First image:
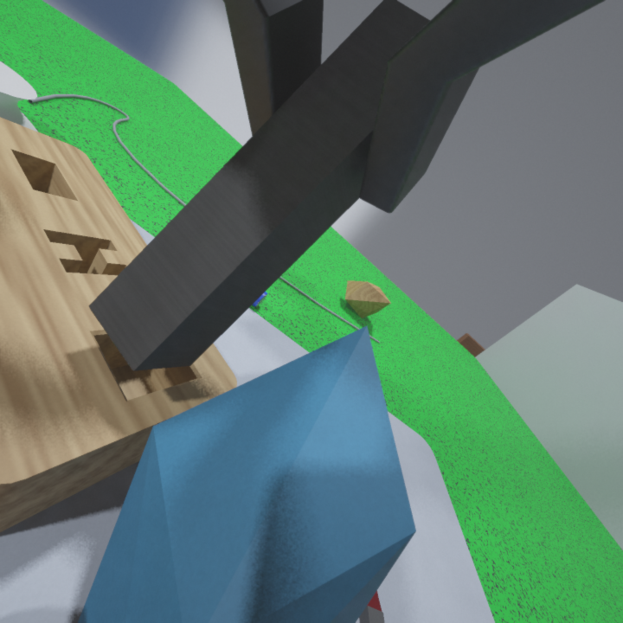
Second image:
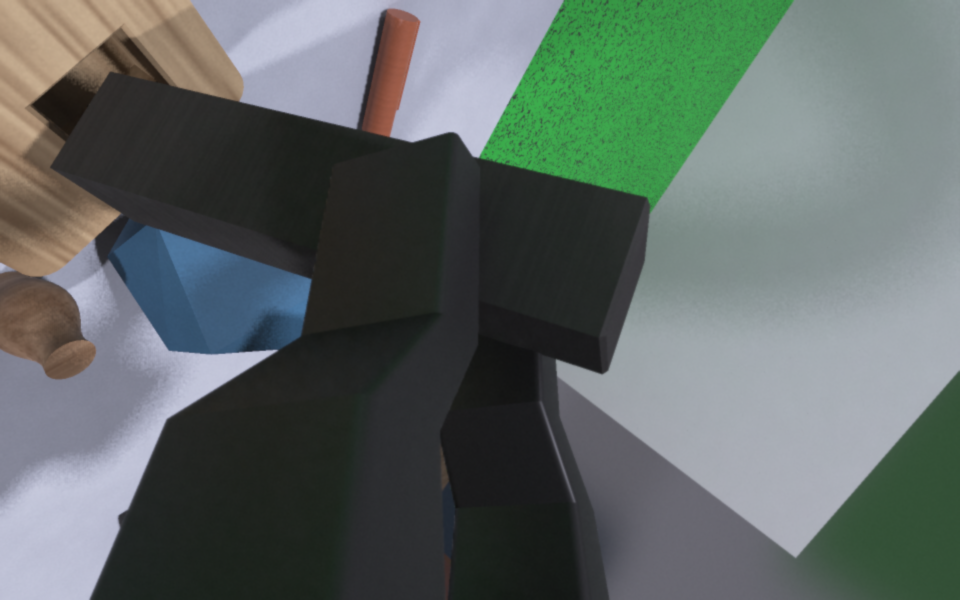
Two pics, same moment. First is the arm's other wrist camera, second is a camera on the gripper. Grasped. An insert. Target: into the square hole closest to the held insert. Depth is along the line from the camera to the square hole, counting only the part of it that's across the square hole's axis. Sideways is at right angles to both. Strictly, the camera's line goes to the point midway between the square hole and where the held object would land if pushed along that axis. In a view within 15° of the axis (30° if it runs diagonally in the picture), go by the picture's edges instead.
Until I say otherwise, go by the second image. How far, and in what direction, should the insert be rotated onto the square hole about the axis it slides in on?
4 degrees clockwise
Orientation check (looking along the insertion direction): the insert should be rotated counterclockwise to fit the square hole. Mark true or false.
False
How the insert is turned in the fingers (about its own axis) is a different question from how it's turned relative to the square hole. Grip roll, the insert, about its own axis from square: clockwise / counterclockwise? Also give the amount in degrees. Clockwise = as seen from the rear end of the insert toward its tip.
Counterclockwise, 1°
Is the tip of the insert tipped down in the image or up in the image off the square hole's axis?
Down
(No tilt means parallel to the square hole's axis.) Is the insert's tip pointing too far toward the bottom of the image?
Yes
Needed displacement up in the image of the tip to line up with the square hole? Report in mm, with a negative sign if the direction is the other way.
6.6
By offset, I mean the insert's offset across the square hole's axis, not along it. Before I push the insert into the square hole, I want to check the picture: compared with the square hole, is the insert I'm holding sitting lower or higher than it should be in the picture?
lower
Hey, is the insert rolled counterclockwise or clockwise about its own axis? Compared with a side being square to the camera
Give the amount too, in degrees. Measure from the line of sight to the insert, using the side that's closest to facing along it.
Clockwise, 20°
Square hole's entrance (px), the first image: (150, 356)
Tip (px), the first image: (143, 340)
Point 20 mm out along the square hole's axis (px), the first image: (180, 314)
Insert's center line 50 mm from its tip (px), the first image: (266, 215)
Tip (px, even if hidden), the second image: (119, 149)
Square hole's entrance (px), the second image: (117, 106)
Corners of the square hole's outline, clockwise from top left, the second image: (32, 108), (123, 29), (188, 105), (112, 174)
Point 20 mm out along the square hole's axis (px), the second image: (173, 152)
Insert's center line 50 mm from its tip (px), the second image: (321, 206)
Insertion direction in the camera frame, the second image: [-0.76, -0.57, 0.33]
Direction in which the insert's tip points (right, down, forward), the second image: [-0.91, -0.28, 0.30]
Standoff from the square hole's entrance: 9.5 mm
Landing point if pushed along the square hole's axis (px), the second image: (94, 127)
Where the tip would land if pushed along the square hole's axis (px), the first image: (129, 361)
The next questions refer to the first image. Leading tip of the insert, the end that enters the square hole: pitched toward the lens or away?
Toward the lens
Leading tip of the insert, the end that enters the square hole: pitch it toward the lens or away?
Away
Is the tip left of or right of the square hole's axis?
Left
